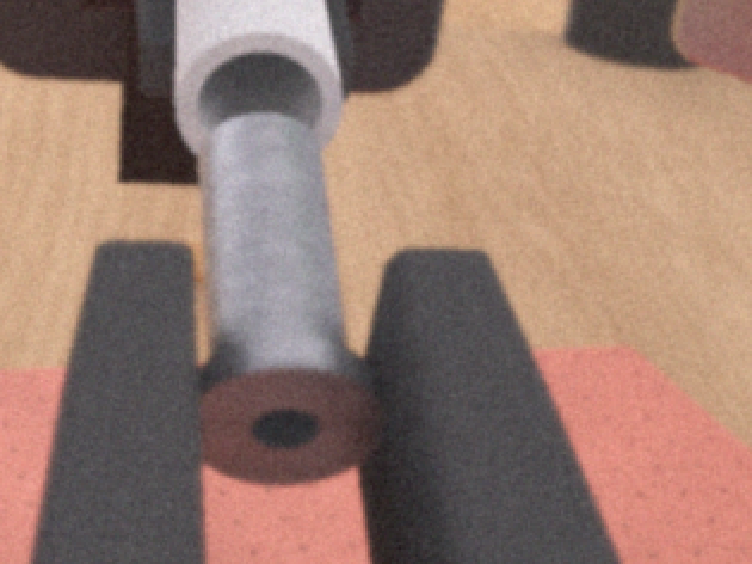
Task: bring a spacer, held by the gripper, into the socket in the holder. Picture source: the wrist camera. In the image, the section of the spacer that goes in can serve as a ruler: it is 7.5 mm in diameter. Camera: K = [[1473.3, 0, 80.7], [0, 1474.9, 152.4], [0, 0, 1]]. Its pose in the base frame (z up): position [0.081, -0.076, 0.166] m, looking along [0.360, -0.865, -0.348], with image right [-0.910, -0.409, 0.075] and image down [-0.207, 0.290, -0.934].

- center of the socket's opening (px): (259, 107)
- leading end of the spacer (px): (259, 159)
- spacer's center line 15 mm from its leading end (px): (277, 352)
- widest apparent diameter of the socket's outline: 126 px
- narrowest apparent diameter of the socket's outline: 109 px
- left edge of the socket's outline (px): (196, 113)
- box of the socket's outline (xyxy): [196, 51, 322, 160]
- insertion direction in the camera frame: [0.06, -0.51, 0.86]
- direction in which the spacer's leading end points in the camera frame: [0.02, -0.68, 0.73]
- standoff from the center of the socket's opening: 3.4 mm
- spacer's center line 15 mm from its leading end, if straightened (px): (273, 308)
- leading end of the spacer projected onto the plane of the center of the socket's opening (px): (257, 131)
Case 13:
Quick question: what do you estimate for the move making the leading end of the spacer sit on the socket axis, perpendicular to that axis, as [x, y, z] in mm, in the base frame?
[0.0, 0.3, 1.7]
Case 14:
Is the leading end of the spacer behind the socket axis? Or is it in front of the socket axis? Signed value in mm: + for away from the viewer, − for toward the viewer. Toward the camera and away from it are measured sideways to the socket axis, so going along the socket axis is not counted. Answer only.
1.7
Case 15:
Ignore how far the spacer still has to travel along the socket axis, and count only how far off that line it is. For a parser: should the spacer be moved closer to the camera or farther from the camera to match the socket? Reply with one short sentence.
It should be moved closer to the camera.
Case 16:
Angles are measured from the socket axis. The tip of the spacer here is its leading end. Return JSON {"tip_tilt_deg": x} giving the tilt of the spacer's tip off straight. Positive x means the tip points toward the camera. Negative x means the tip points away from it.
{"tip_tilt_deg": 12.3}
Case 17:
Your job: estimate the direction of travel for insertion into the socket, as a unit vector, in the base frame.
[0.36, -0.91, 0.19]
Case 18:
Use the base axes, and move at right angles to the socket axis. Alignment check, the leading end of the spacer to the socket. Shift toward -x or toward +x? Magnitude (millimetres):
0.0 mm
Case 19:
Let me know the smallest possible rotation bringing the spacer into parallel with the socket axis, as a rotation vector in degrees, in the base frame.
[11, 4, -3]
